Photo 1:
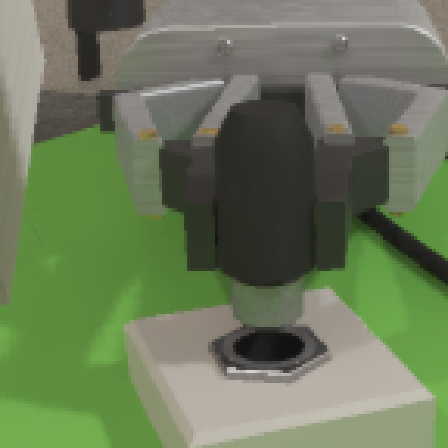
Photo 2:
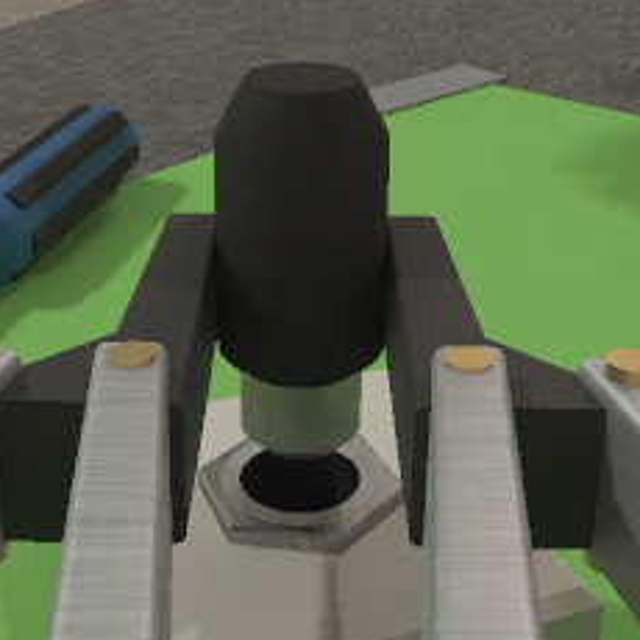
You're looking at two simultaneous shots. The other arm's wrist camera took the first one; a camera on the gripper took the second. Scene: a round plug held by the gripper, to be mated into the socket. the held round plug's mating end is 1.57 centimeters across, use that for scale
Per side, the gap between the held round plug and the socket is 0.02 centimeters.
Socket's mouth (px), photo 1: (269, 346)
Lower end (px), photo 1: (268, 320)
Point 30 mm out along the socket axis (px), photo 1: (265, 221)
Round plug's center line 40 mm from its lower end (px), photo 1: (264, 148)
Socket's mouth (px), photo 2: (299, 477)
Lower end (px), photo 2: (300, 436)
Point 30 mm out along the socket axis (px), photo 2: (302, 272)
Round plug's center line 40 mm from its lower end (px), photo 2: (301, 148)
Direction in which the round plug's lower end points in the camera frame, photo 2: [0.00, 0.94, 0.34]
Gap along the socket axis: 6.3 mm
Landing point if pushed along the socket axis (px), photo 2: (300, 477)
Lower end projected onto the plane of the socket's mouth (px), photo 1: (269, 346)
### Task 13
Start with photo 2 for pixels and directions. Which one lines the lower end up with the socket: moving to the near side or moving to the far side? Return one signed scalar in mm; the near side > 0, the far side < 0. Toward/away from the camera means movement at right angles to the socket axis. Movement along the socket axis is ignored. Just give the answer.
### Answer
0.0
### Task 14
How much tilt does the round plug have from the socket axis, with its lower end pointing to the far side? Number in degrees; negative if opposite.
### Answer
0
